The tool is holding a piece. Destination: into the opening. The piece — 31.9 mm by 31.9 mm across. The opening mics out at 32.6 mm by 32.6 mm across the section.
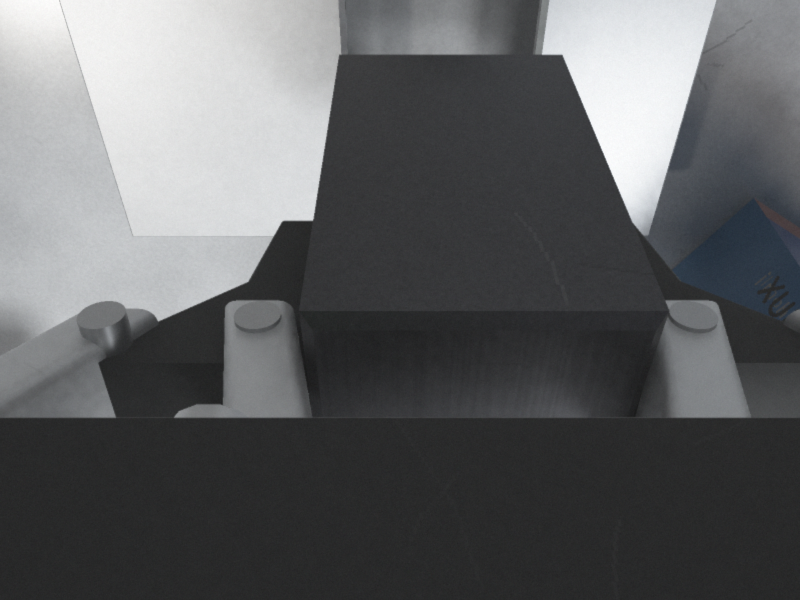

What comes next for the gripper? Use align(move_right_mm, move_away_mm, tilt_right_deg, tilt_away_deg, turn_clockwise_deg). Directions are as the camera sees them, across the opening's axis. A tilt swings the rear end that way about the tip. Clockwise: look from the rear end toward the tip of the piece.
align(0.0, -0.2, 0, 0, 0)

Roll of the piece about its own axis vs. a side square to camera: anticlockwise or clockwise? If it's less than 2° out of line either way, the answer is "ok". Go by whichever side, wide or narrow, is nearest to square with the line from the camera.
Clockwise
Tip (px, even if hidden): (445, 149)
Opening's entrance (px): (440, 94)
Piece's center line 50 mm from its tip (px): (468, 387)
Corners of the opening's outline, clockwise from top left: (344, 1), (543, 0), (520, 172), (353, 173)
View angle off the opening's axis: 26°
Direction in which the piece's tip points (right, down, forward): [0.00, -0.67, 0.75]
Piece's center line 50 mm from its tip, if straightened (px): (469, 387)
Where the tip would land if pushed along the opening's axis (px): (440, 95)
